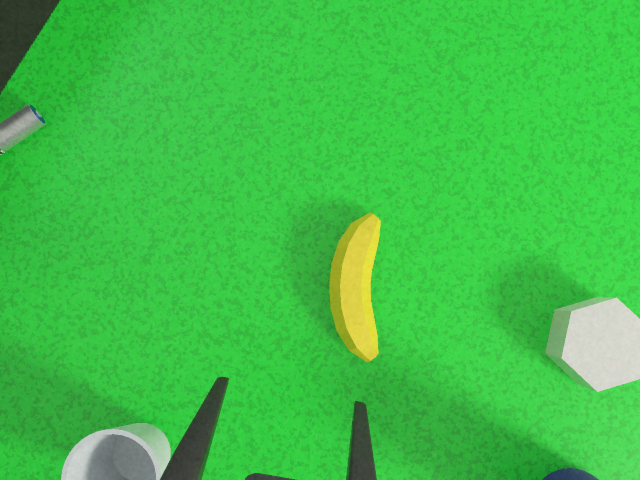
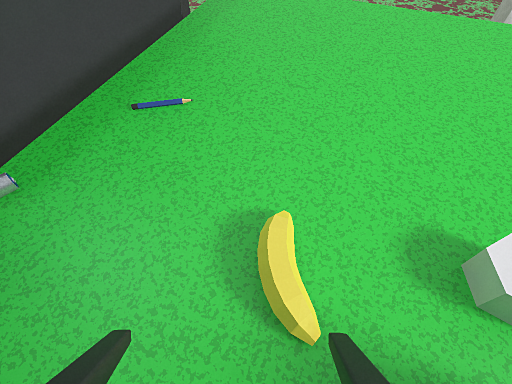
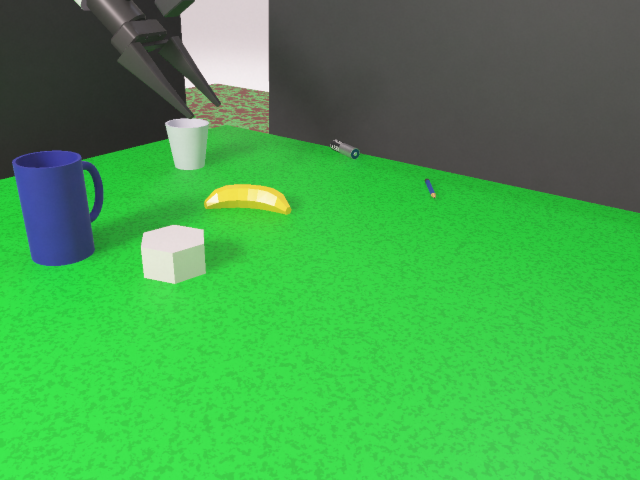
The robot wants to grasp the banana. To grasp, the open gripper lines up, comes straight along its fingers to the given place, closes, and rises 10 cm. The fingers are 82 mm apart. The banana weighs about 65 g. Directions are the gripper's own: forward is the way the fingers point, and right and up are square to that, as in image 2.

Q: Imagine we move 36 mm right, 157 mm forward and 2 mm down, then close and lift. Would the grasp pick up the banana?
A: Yes.

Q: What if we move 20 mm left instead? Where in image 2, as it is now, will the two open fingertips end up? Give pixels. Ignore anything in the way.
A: [82, 335] and [280, 337]

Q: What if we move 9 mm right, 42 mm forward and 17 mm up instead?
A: [178, 260] and [327, 262]

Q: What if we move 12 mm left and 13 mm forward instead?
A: [116, 317] and [294, 320]

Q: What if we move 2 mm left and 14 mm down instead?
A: [127, 367] and [321, 369]

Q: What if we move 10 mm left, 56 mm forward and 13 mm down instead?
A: [156, 296] and [289, 298]

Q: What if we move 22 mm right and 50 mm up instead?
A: [181, 219] and [391, 222]

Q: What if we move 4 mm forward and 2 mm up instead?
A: [134, 326] and [326, 329]
